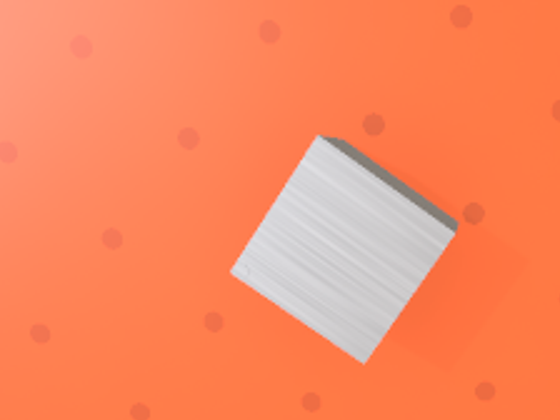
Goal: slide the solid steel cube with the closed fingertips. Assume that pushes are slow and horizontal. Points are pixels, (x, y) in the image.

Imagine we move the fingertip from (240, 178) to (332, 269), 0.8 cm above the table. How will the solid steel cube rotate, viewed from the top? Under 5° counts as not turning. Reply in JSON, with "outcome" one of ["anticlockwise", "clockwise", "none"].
{"outcome": "anticlockwise"}
